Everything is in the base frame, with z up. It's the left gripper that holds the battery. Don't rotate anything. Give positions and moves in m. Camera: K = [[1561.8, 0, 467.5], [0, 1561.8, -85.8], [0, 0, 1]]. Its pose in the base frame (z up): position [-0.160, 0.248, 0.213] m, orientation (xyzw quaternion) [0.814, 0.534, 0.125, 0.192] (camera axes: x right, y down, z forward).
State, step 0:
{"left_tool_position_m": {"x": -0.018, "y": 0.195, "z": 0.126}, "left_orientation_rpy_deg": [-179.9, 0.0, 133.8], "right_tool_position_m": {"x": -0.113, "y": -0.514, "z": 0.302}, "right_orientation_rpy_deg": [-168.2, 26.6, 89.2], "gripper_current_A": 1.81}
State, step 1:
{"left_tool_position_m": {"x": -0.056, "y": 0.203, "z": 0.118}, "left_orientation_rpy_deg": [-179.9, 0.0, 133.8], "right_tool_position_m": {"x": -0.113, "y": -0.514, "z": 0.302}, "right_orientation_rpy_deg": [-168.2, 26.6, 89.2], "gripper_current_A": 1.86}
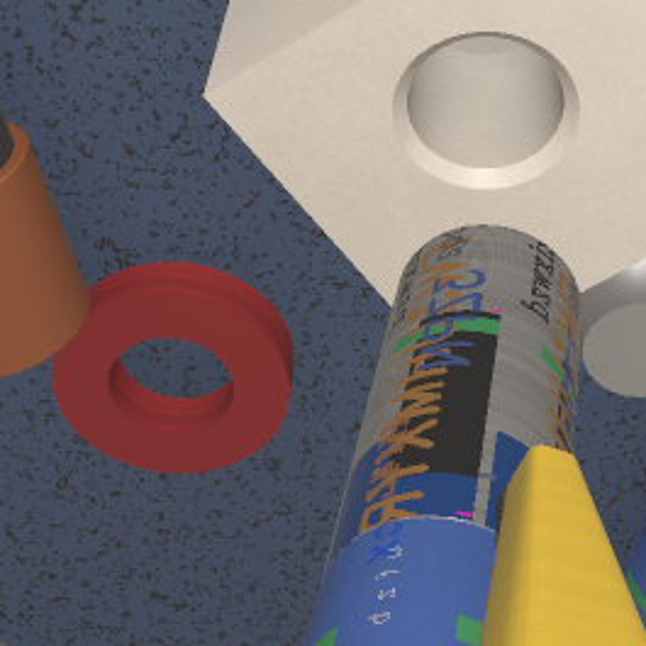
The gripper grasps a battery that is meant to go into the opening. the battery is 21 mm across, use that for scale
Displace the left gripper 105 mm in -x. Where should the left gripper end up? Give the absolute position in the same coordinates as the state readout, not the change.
{"x": -0.161, "y": 0.203, "z": 0.118}
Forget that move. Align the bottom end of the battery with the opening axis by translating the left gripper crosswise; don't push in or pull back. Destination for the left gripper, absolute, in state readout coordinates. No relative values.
{"x": -0.056, "y": 0.203, "z": 0.118}
